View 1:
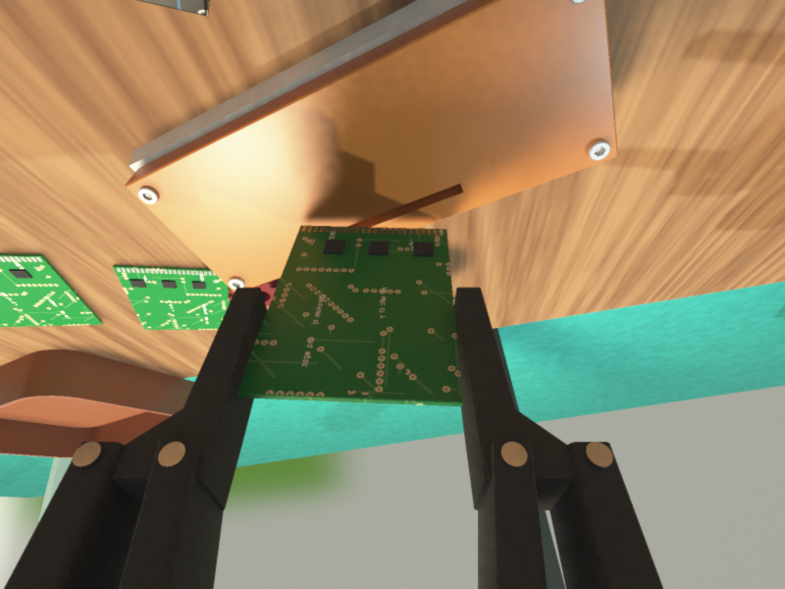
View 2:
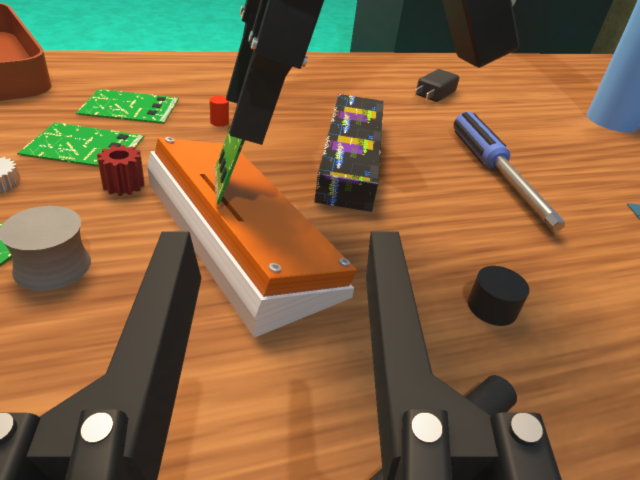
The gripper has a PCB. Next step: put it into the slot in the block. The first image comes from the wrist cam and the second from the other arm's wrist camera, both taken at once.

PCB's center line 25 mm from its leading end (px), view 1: (366, 274)
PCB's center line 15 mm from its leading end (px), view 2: (225, 161)
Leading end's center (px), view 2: (216, 185)

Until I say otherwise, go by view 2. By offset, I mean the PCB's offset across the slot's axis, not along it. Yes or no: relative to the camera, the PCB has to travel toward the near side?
Yes
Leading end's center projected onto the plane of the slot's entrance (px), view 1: (373, 222)

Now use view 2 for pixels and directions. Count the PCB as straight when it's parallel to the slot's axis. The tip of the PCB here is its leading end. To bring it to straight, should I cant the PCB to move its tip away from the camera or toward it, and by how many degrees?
Tip away from the camera, 3°

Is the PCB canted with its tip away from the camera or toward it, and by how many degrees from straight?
Tip toward the camera, 3°
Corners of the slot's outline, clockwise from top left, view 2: (198, 173), (204, 174), (244, 221), (238, 221)
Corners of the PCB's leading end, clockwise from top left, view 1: (302, 224), (445, 228), (444, 232), (303, 228)
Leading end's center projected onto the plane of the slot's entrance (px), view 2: (214, 190)
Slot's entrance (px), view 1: (389, 215)
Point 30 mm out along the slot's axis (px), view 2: (235, 147)

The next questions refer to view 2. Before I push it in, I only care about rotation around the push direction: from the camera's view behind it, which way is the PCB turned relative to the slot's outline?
Clockwise

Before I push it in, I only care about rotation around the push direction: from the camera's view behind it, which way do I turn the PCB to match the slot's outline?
Counterclockwise
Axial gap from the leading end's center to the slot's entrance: 3 mm
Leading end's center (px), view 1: (373, 228)
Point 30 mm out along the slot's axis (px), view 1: (388, 275)

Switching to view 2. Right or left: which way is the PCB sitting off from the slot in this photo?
left

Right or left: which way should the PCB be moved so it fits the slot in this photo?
right
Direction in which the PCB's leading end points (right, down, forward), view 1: [0.05, -0.65, 0.76]
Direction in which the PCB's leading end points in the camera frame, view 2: [-0.42, 0.83, 0.38]
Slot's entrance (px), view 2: (220, 196)
